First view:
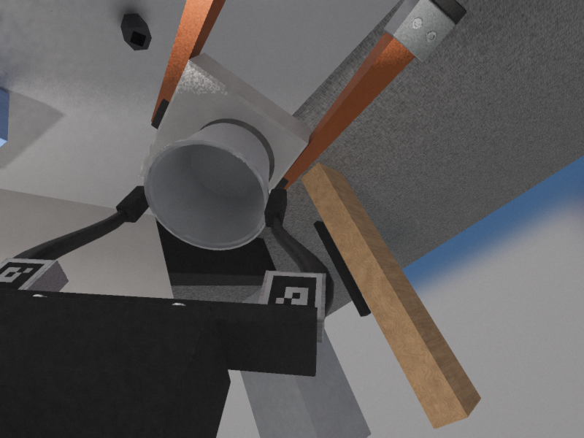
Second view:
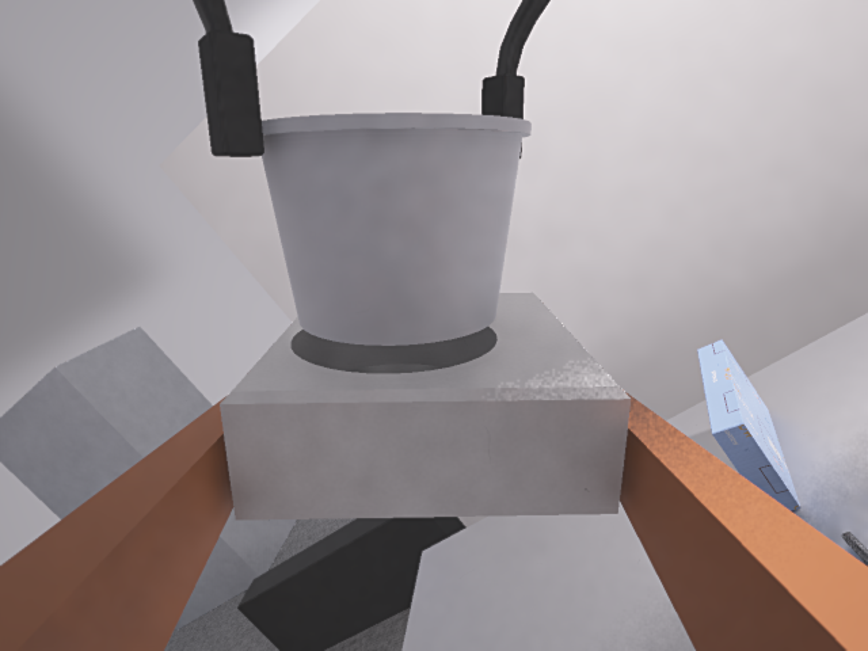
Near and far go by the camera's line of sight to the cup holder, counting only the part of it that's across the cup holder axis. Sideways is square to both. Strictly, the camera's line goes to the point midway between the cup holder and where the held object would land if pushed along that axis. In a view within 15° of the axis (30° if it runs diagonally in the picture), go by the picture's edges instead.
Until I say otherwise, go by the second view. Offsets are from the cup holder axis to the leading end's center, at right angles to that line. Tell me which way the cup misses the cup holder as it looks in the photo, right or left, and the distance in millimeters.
Right, 1 millimeter
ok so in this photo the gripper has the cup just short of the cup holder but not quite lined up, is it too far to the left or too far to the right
too far to the right
